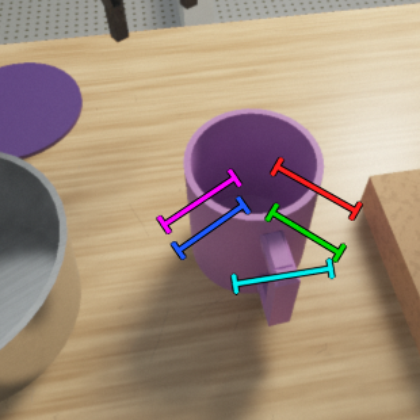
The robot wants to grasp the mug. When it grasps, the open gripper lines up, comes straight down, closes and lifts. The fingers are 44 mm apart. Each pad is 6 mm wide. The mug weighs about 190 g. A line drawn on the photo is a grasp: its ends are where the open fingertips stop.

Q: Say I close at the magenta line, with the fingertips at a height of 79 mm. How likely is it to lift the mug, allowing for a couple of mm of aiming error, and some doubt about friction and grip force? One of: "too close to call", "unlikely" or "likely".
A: likely
